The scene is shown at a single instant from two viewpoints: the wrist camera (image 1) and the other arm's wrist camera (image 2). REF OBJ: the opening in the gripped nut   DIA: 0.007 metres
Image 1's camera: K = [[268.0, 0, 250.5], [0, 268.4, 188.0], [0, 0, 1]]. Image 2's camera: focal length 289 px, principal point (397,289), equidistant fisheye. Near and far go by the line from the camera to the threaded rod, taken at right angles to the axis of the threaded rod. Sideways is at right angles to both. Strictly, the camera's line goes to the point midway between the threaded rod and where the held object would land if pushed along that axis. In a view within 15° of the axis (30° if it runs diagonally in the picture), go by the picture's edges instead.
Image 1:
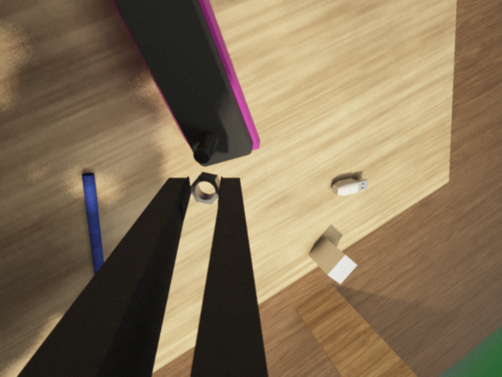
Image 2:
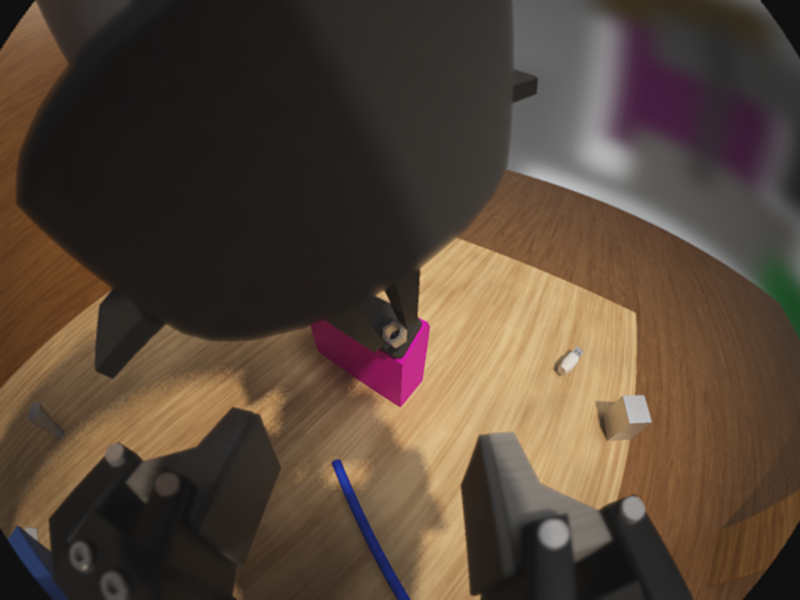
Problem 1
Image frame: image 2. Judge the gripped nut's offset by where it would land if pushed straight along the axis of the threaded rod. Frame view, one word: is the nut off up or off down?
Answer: down
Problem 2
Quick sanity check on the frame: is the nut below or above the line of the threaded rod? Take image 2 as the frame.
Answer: Below
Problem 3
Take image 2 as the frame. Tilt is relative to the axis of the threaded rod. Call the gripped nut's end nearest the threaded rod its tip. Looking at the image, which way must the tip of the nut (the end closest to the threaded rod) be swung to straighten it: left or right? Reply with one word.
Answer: left
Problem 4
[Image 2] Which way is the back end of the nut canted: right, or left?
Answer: It's canted left.
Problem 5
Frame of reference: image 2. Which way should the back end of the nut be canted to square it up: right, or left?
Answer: It should be canted right.
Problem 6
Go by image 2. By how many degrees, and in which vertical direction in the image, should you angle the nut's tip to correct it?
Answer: 8.7° up
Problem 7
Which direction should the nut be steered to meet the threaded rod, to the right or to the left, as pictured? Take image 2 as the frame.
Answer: It should be steered to the left.
